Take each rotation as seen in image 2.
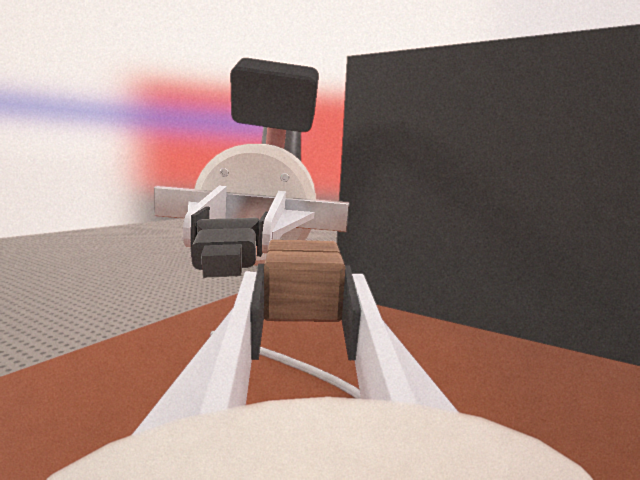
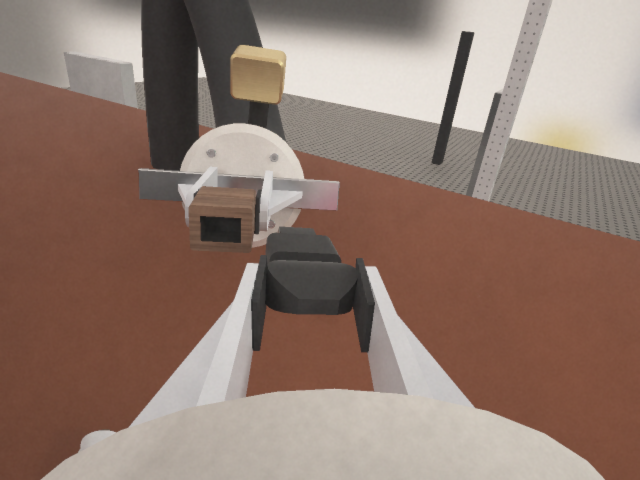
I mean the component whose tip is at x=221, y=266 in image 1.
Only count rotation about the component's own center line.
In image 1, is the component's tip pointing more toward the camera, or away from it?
toward
